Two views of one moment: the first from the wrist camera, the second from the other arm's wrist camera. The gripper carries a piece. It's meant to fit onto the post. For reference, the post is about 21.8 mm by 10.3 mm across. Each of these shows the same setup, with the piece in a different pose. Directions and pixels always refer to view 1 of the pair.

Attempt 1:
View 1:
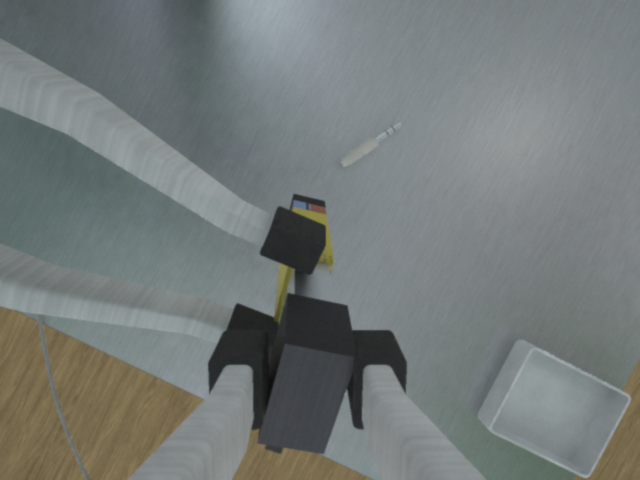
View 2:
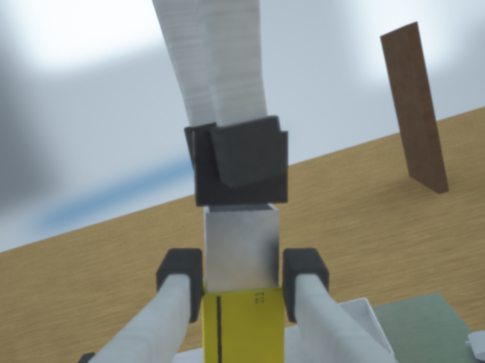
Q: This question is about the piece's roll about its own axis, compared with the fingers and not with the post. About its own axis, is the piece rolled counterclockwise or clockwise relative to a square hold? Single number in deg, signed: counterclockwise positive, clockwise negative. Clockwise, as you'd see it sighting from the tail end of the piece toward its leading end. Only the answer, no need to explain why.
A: -14

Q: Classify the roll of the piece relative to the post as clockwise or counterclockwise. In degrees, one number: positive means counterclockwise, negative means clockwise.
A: 0

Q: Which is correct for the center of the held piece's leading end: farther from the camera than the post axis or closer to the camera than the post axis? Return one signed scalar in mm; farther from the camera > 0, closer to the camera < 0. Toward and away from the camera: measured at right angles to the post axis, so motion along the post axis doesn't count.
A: -0.3

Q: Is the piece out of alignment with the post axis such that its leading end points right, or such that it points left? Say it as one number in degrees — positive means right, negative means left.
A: 0

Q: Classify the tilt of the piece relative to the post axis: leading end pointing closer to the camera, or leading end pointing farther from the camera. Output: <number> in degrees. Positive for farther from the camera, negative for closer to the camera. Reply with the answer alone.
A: 0

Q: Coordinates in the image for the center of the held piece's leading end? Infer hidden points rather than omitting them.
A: (304, 343)

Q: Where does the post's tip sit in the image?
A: (303, 339)

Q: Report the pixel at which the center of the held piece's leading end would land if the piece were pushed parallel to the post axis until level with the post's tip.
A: (304, 337)

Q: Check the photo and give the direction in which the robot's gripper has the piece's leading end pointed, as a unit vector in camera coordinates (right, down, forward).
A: [-0.04, -0.38, 0.92]

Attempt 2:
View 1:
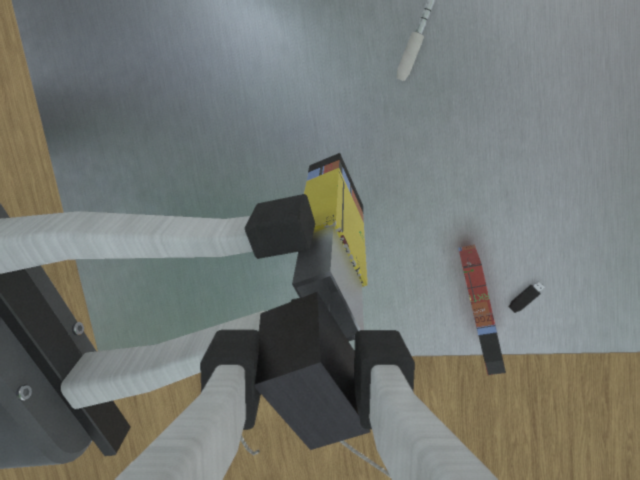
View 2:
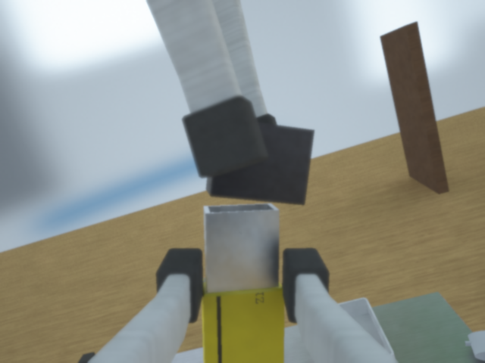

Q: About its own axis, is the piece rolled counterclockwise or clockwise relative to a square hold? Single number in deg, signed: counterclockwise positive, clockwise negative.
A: 26

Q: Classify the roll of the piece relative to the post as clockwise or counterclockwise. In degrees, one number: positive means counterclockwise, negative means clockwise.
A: 1

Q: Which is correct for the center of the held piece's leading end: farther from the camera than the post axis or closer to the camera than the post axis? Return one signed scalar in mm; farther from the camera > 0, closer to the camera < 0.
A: 5.1

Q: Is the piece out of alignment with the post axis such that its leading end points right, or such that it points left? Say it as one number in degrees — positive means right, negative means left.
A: -6

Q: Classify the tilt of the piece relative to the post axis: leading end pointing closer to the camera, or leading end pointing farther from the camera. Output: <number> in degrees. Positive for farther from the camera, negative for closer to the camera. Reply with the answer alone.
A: -6

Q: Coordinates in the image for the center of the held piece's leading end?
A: (312, 336)

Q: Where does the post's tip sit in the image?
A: (329, 311)

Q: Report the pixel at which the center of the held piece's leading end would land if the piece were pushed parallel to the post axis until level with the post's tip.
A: (313, 326)

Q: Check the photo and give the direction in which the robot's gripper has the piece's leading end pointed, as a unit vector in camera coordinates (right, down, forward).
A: [-0.04, -0.57, 0.82]

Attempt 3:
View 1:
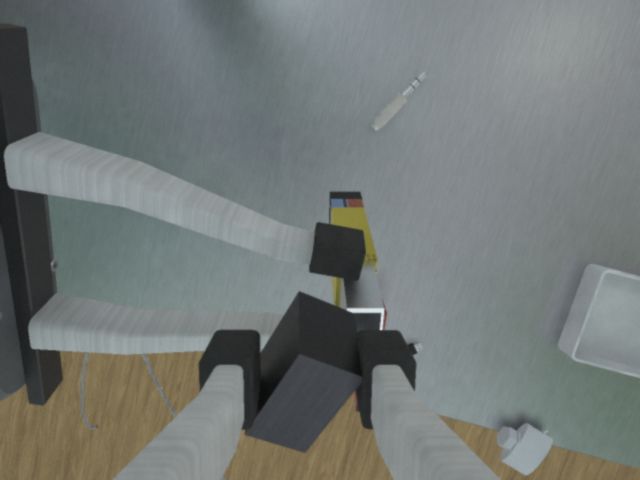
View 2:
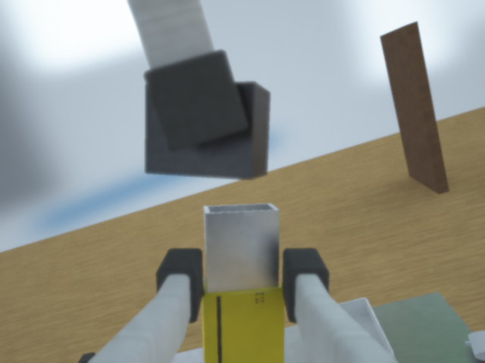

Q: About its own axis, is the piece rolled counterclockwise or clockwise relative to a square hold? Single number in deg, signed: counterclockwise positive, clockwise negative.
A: -27

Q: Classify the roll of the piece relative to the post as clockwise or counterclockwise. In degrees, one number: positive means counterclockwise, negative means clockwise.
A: -27

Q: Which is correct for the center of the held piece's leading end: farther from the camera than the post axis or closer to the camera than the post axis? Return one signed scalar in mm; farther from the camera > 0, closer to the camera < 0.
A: -12.1

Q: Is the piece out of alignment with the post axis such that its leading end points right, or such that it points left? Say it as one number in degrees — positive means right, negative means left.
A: -1

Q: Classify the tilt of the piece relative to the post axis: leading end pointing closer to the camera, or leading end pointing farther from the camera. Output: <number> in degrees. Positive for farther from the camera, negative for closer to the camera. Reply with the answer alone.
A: -3

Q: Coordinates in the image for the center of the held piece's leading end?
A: (301, 339)

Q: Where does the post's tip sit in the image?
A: (363, 339)

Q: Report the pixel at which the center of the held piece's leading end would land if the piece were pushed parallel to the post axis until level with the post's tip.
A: (302, 309)

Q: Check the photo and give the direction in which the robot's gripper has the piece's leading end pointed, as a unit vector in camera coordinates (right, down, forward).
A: [-0.04, -0.50, 0.87]

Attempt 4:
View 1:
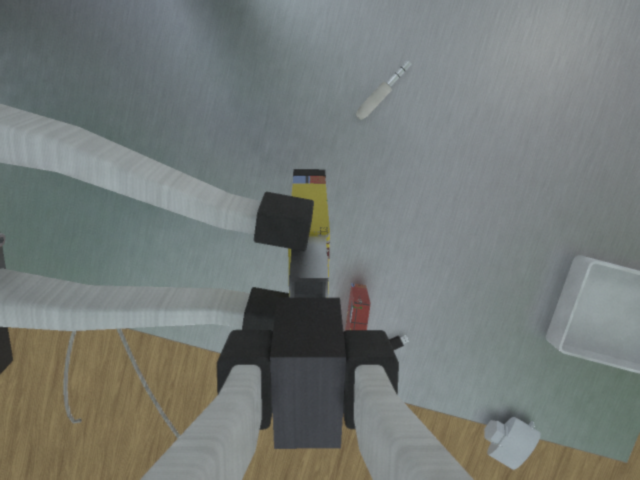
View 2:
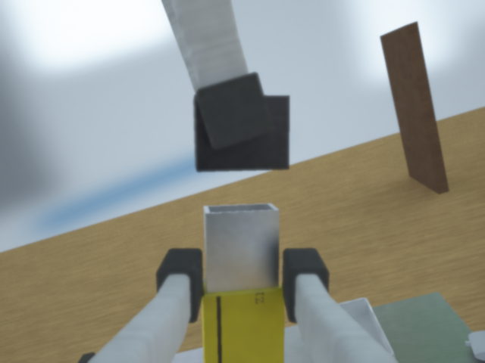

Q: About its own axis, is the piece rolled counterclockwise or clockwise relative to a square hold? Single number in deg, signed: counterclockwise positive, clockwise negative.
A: 0

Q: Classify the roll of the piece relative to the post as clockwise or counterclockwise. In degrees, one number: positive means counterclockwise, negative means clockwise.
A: 0

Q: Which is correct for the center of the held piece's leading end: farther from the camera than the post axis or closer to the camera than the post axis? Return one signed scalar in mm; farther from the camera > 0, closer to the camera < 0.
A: 0.0

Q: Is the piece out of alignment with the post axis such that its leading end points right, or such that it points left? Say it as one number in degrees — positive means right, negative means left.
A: 0

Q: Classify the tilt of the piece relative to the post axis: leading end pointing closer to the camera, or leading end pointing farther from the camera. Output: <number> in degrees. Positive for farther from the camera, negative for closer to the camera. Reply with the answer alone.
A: 0

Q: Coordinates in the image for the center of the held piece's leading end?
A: (308, 340)

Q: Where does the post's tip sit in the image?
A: (308, 311)

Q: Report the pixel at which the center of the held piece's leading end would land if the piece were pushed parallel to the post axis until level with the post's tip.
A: (308, 311)

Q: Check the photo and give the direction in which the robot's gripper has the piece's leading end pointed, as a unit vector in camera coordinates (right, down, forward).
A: [-0.02, -0.46, 0.89]

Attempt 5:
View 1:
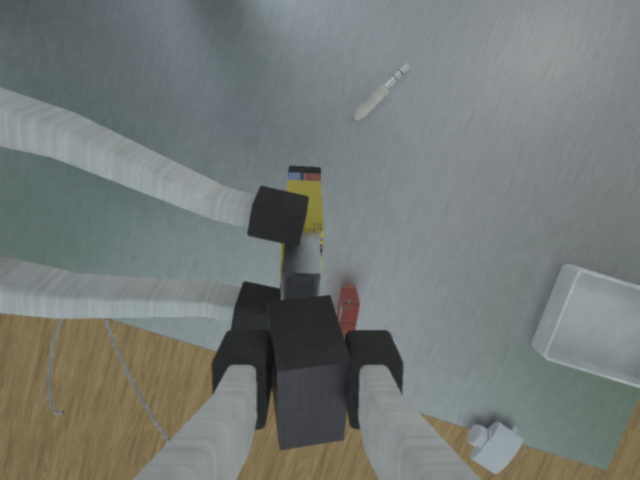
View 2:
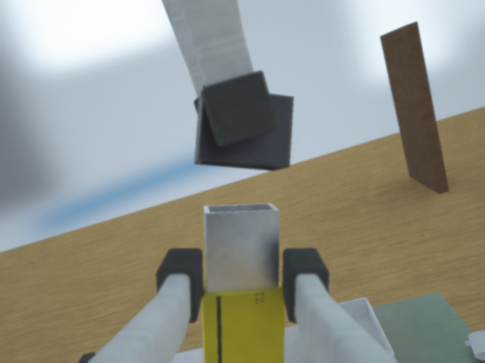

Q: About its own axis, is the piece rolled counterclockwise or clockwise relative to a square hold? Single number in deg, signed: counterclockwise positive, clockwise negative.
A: -1

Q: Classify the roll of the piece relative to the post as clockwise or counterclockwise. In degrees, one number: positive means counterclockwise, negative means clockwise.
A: 2

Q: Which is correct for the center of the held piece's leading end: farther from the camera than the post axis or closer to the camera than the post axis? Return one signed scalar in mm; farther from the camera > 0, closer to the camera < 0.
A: 0.0

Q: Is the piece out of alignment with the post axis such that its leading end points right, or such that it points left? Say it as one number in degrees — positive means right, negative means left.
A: -10

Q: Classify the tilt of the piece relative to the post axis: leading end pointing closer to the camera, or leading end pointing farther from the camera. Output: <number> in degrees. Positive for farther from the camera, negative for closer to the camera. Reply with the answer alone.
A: -6

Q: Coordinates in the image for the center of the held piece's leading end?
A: (298, 337)

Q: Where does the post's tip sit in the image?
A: (299, 306)

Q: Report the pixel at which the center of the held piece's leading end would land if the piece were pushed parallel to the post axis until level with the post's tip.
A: (299, 307)

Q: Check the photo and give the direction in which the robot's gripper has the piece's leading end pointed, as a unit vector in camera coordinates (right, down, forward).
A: [-0.19, -0.55, 0.81]

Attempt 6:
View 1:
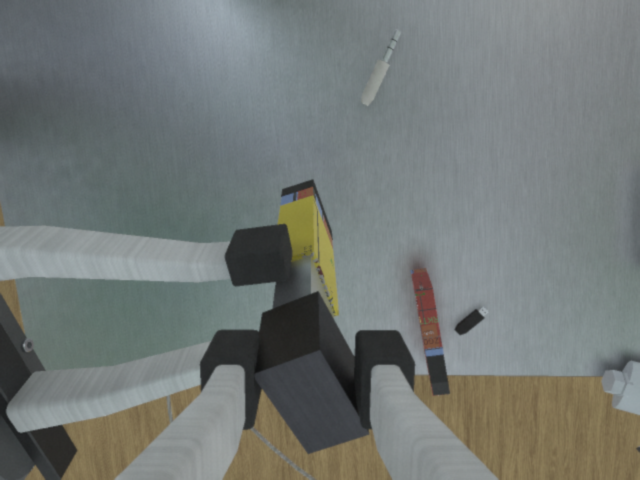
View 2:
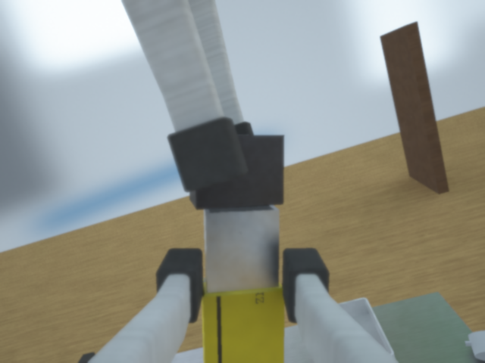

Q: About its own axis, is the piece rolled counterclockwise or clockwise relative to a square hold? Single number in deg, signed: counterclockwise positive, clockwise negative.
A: 25

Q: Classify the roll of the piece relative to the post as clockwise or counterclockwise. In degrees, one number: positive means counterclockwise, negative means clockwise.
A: 6

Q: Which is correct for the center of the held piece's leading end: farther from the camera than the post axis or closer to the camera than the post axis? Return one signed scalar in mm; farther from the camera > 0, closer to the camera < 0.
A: -2.0

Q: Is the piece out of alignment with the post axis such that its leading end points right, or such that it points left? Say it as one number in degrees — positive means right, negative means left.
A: 0

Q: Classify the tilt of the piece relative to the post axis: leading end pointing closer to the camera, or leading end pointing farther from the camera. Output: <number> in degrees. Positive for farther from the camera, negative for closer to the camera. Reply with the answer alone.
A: 0

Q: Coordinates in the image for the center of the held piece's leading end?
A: (313, 340)

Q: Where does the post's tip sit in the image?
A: (305, 343)

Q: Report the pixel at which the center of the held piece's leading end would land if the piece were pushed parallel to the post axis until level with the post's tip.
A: (313, 337)

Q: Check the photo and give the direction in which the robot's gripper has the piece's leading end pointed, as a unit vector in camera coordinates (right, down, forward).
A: [-0.02, -0.46, 0.89]
